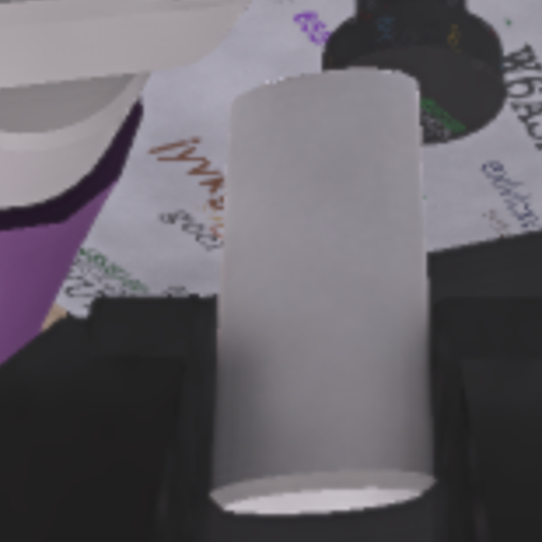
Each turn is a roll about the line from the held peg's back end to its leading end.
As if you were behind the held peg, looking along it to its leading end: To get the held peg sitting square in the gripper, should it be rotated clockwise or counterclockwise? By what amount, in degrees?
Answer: 13 deg clockwise
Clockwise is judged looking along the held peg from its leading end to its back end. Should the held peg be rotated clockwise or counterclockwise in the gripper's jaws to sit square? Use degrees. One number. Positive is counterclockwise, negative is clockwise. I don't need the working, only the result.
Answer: 13
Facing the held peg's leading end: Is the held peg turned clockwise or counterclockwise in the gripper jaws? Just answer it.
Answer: clockwise
